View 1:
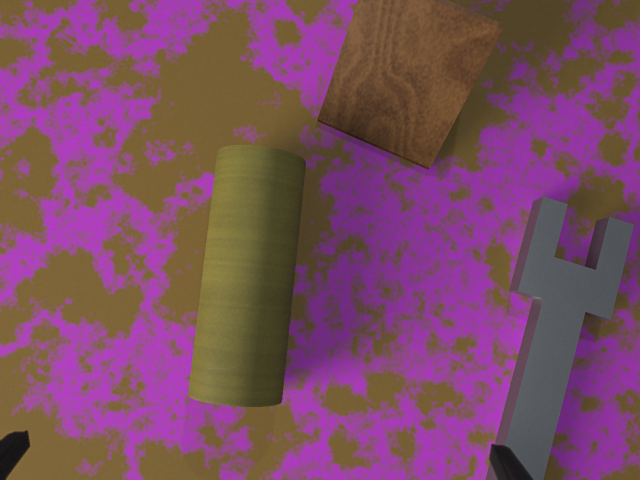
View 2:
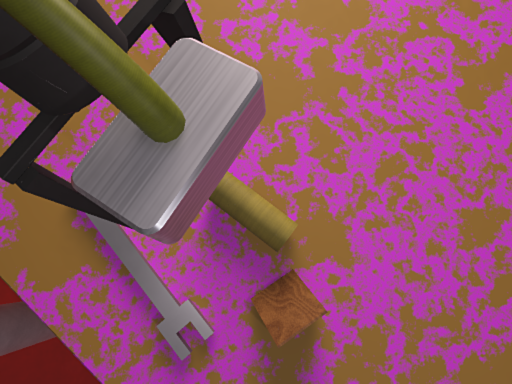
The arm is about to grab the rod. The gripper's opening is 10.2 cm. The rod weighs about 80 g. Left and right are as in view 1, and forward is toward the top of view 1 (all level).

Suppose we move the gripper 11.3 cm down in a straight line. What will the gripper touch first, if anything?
The table
